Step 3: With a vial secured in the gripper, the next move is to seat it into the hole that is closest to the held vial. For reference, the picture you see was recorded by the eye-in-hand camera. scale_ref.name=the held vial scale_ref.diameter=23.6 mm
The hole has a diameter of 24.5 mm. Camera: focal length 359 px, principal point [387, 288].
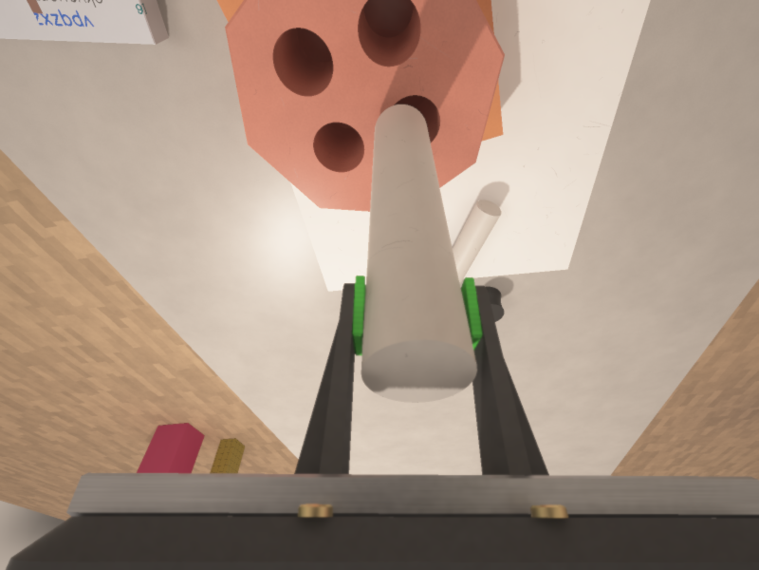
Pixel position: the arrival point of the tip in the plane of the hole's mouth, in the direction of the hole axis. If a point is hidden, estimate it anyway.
[400, 127]
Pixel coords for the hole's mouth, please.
[413, 124]
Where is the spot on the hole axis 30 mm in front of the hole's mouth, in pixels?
[417, 153]
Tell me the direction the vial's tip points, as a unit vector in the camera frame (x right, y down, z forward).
[0.00, -0.71, 0.71]
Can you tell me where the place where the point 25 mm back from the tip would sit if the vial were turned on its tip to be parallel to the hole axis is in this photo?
[402, 156]
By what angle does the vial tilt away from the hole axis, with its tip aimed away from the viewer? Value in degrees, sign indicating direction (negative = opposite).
0.0
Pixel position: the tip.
[400, 131]
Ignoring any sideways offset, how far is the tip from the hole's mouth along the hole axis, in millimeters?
4.3 mm
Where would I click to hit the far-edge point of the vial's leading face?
[403, 154]
